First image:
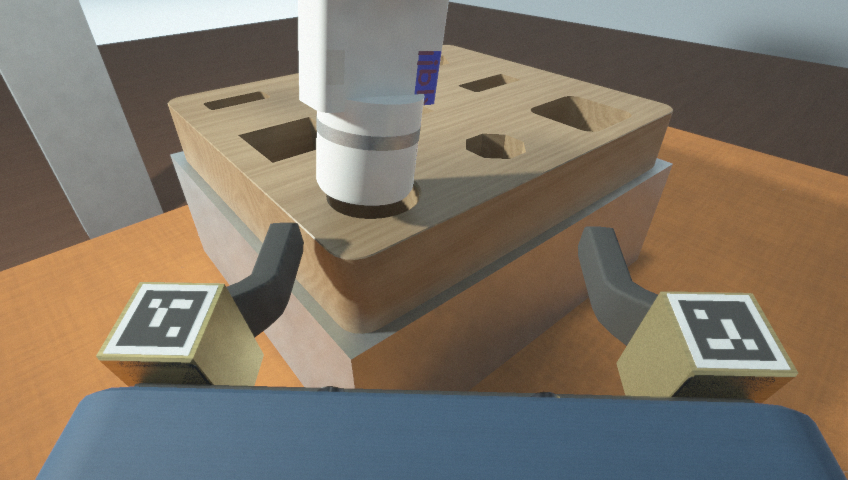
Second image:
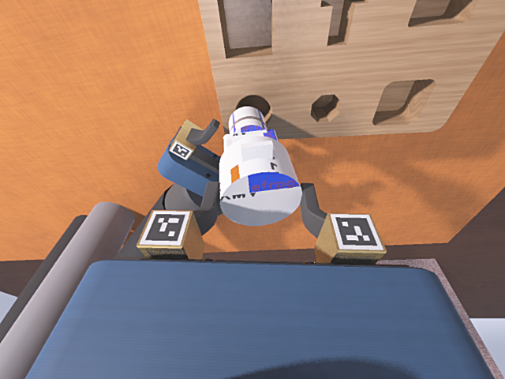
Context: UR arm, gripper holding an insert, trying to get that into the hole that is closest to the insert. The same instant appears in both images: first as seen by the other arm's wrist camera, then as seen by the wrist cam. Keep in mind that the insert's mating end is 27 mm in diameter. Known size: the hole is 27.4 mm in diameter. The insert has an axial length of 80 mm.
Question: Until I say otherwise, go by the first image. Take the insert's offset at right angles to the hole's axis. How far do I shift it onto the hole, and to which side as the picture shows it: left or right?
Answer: 2.5 mm to the right
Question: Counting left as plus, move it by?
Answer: -2.5 mm
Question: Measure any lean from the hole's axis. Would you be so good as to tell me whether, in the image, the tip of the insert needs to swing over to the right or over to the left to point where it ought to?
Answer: It needs to swing 7° over to the right.
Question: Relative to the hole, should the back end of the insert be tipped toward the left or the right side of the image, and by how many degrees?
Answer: Toward the left side, 7 degrees
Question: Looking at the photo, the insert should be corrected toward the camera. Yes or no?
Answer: No
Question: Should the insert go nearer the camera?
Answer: No
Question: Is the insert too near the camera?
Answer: Yes
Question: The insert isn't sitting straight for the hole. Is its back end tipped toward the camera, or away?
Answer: Away
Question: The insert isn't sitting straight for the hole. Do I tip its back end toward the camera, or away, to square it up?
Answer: Toward
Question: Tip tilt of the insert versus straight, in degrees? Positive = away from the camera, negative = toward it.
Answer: -4°
